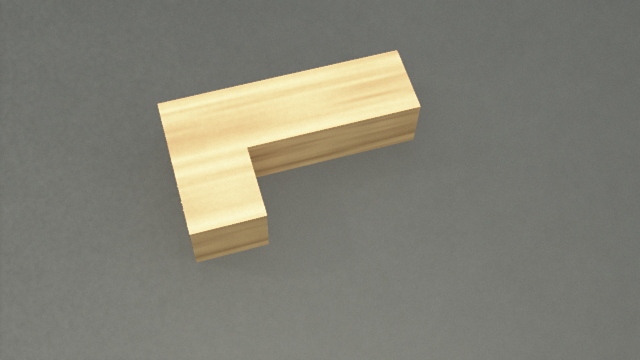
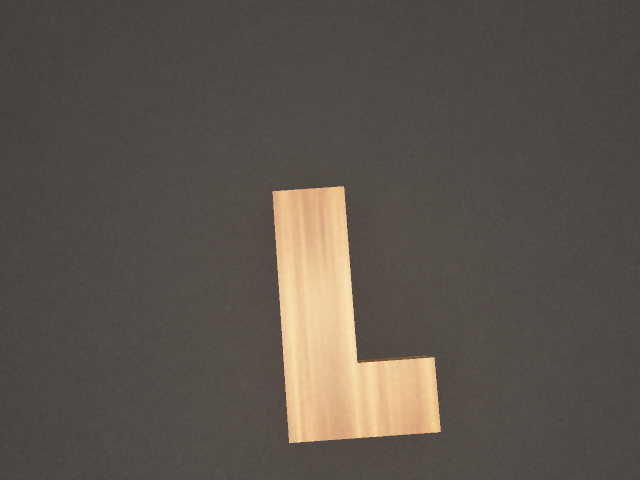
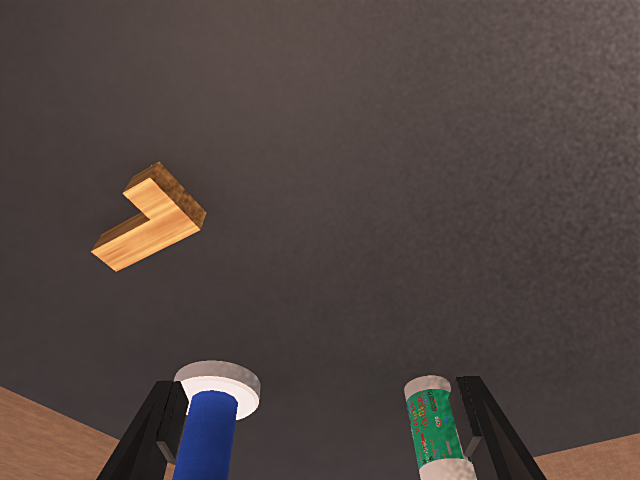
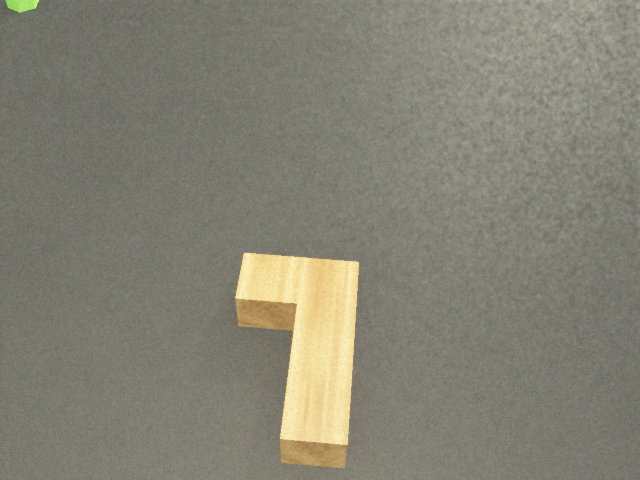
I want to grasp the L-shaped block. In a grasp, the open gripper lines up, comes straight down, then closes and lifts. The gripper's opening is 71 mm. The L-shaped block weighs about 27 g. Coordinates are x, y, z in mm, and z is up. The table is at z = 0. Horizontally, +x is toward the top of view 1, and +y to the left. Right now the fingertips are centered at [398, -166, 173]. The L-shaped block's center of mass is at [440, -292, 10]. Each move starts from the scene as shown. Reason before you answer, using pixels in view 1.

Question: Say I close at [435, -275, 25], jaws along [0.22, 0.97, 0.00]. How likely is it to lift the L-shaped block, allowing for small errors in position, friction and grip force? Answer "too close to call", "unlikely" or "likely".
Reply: Open fingertips: [102, 104] and [333, 152]
Their height above the table: 25 mm
Way in: clear.
Between the pads: nothing. They close 5 mm short of it.
Answer: unlikely

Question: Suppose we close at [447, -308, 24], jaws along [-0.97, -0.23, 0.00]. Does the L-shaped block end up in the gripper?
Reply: Open fingertips: [302, 9] and [356, 198]
Their height above the table: 24 mm
Way in: clear.
Between the pads: nothing. They close 4 mm short of it.
Answer: No

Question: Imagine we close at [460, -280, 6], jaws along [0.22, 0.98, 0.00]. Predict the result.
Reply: Open fingertips: [137, 74] and [346, 115]
Their height above the table: 6 mm
Way in: a finger hits the L-shaped block at [356, 82].
Answer: A finger hits the L-shaped block on the way in.
